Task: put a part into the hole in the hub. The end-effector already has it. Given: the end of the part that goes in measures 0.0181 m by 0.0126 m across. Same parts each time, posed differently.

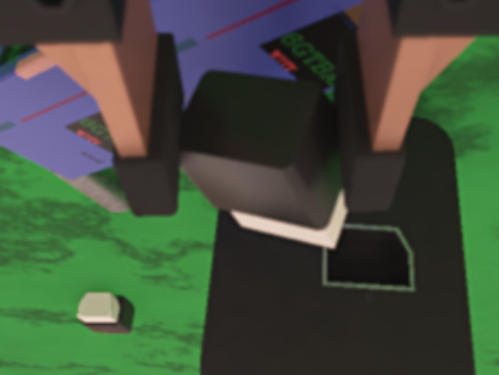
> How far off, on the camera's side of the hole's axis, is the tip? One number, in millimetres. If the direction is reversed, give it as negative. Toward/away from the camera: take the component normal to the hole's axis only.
7
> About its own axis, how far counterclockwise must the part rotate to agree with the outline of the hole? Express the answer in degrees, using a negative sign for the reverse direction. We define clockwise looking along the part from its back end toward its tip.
17
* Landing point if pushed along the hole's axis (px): (293, 266)

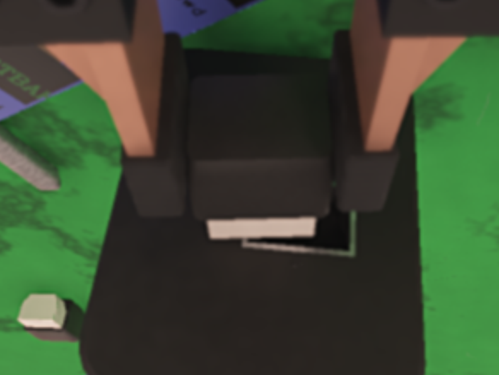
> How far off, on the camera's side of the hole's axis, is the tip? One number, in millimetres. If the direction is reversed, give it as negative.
-1
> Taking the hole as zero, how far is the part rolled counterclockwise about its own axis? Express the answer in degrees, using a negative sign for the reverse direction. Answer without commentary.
7
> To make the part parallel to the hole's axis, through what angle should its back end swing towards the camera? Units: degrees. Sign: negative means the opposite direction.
-1
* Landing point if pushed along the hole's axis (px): (261, 208)

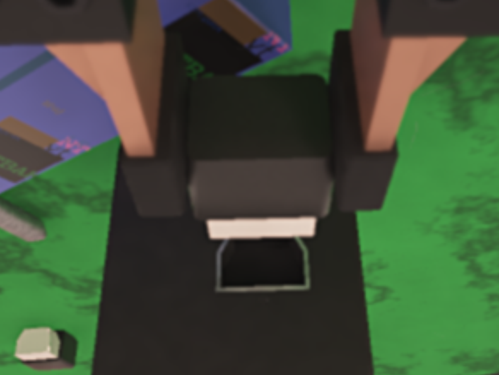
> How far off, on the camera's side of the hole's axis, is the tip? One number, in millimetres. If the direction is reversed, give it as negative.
2
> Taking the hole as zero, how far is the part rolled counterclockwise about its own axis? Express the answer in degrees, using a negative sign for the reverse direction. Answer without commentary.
0
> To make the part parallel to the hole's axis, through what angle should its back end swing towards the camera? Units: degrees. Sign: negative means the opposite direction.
0
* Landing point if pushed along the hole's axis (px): (262, 265)

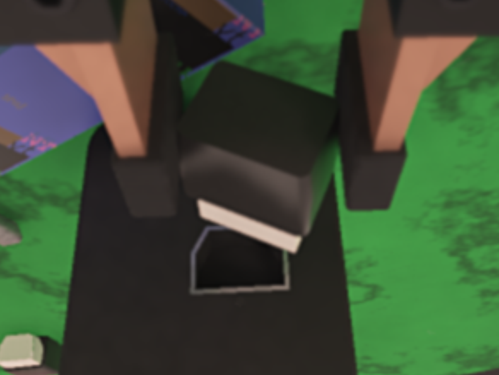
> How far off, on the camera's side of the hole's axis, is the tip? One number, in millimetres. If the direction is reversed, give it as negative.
-1
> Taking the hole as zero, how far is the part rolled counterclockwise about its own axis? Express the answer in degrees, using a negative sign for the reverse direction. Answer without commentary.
-25
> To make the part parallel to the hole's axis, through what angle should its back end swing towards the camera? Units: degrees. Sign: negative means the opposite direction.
0
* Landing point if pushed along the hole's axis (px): (262, 252)

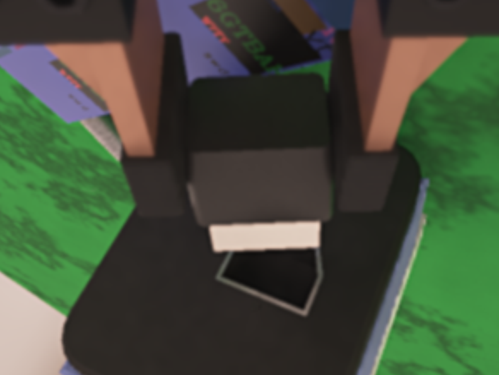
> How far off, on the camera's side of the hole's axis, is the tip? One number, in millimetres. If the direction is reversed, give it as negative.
0
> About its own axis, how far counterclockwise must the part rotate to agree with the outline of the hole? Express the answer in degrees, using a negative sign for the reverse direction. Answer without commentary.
-26
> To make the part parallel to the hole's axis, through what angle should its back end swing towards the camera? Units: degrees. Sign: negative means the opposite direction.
5
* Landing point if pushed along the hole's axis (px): (274, 265)

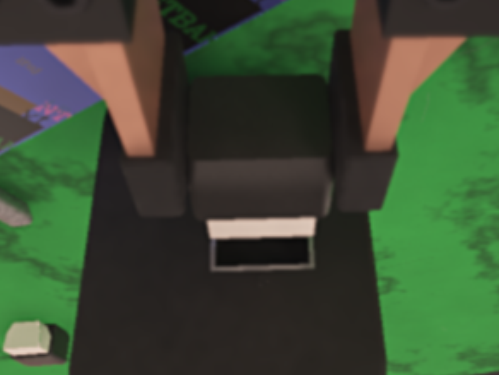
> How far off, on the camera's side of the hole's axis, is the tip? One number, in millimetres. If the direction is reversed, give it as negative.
0
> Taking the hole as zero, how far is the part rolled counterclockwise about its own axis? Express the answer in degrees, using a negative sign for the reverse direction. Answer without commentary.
0
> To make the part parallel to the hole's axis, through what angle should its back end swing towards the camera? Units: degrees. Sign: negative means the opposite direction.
0
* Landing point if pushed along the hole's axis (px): (261, 234)

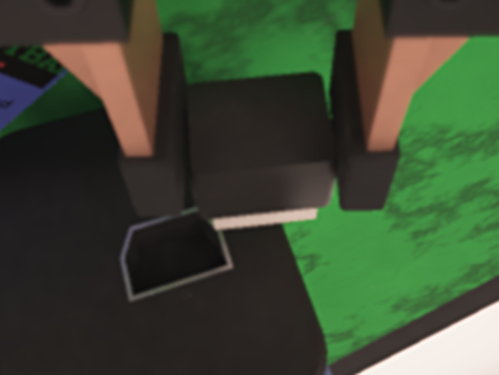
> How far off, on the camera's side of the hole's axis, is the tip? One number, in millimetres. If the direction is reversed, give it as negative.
-3
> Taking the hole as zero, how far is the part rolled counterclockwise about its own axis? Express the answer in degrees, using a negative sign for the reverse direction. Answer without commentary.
-13
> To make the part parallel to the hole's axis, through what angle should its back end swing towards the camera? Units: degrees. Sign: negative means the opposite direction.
-7
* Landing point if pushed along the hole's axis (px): (262, 219)

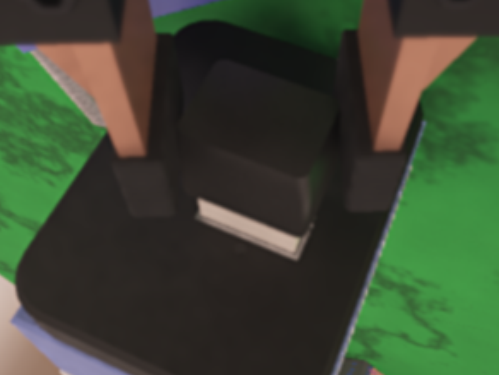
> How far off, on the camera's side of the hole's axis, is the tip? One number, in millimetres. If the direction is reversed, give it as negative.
0
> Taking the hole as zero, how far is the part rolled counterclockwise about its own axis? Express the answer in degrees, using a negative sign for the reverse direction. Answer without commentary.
0
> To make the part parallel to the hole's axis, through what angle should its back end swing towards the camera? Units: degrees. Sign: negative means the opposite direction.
0
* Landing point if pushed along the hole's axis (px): (261, 205)
